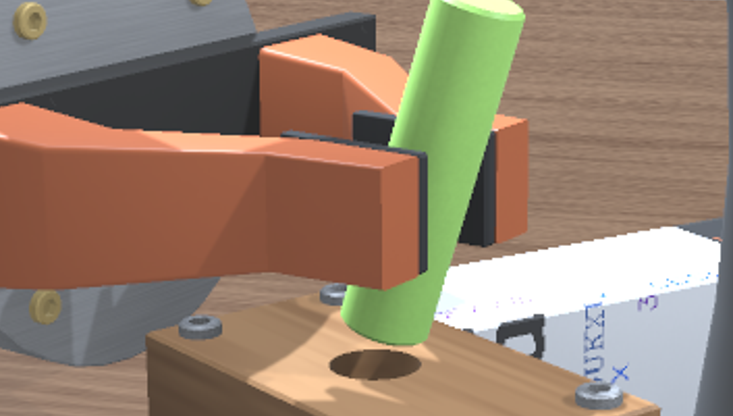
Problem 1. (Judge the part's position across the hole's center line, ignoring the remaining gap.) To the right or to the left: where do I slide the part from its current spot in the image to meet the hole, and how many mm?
To the left, 1 mm
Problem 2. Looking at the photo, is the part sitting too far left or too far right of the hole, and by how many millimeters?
Too far right, 1 mm
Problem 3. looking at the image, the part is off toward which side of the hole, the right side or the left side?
the right side
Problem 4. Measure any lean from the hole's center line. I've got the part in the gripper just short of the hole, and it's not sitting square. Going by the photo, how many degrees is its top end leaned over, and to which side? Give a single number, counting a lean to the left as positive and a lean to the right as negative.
-16°
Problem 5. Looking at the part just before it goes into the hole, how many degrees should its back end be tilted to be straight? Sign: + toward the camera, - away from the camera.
-5°
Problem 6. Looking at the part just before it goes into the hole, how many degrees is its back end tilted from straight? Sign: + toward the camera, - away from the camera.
+5°
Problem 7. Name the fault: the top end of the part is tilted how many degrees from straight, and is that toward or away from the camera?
5 degrees toward the camera
